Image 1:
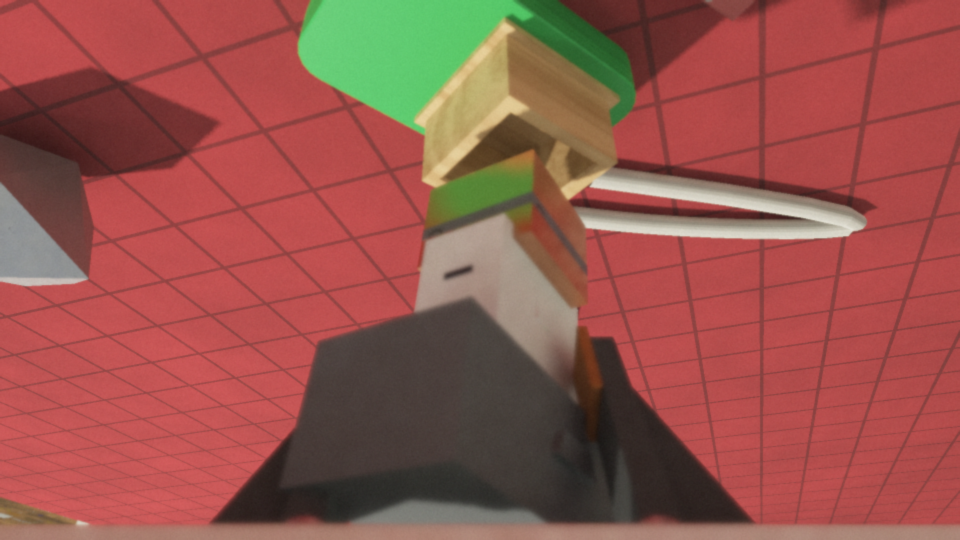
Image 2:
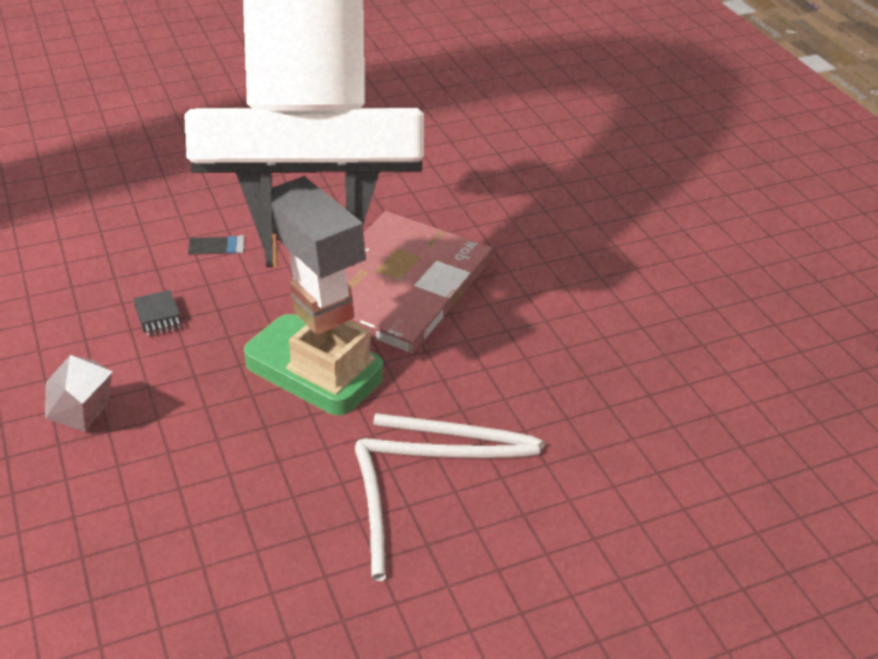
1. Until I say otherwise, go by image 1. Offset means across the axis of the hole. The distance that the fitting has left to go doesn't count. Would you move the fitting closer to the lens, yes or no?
No
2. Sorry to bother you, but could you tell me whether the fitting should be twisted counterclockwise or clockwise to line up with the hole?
Counterclockwise
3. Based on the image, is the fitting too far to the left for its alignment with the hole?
Yes
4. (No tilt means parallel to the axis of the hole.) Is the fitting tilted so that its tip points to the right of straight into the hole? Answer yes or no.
yes
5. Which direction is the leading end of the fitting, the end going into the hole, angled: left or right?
right
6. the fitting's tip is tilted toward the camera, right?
no
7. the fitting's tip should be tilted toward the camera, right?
yes
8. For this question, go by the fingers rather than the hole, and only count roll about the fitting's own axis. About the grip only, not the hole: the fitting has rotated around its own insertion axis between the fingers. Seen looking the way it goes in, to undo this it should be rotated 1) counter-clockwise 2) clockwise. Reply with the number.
2
